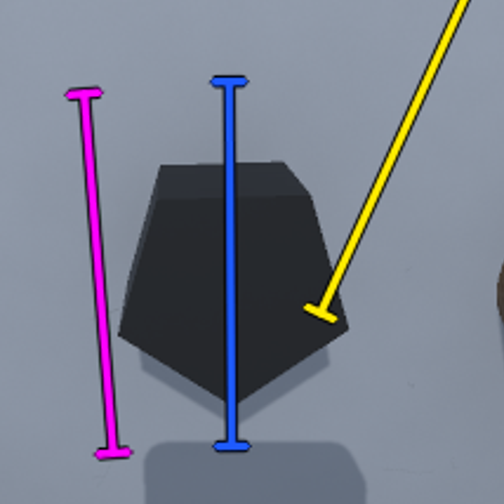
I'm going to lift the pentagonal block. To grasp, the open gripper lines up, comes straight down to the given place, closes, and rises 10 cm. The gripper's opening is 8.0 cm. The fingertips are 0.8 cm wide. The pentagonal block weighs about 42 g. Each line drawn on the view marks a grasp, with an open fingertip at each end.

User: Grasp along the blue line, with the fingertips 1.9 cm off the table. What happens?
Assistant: It's held firmly, and lifts cleanly.
